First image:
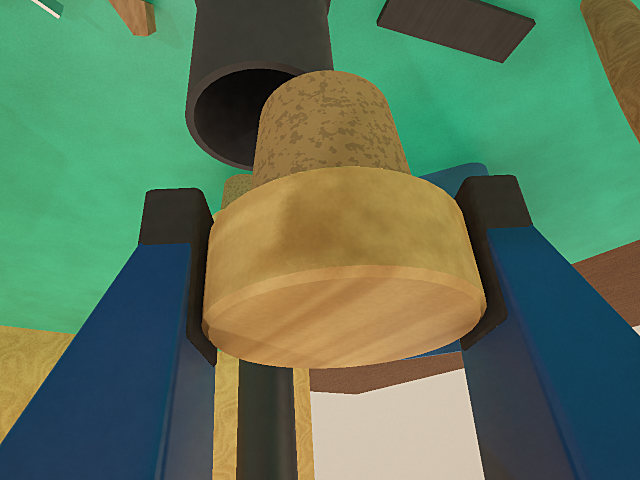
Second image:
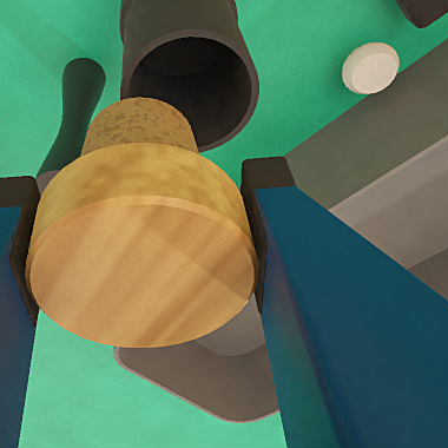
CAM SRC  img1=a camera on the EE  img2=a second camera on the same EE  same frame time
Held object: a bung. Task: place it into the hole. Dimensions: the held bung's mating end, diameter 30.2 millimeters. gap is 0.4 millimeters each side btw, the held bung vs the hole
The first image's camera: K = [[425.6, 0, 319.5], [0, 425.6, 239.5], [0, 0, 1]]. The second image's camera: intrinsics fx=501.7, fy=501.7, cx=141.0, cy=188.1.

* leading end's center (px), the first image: [325, 125]
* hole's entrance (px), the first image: [264, 125]
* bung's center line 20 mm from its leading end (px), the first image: [332, 205]
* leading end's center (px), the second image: [139, 144]
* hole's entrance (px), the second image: [189, 96]
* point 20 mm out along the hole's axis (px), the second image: [196, 140]
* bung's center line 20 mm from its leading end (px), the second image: [140, 198]
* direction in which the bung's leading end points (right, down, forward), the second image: [-0.01, -0.65, 0.76]
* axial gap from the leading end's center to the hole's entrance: 8.1 mm
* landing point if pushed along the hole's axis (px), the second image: [139, 127]
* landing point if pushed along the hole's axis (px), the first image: [322, 97]
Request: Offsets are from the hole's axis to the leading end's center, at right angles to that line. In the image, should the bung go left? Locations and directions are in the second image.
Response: No
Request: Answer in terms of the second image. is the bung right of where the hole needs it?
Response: no
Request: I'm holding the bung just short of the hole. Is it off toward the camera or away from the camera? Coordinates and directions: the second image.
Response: It's off away from the camera.
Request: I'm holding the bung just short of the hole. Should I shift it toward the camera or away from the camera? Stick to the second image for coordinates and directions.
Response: I should shift it toward the camera.
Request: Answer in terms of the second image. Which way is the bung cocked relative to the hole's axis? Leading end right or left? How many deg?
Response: 1 degree left
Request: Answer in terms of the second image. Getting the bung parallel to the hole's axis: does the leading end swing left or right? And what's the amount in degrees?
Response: 1 degree right
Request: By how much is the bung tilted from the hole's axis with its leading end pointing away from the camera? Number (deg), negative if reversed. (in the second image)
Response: -2
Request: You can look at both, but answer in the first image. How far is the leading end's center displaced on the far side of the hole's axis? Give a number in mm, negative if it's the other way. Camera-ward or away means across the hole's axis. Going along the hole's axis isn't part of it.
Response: -7.6
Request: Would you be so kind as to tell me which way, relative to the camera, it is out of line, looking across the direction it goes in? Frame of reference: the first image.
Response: Toward the camera
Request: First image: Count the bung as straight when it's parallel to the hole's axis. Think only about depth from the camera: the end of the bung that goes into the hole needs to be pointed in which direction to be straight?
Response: Toward the camera
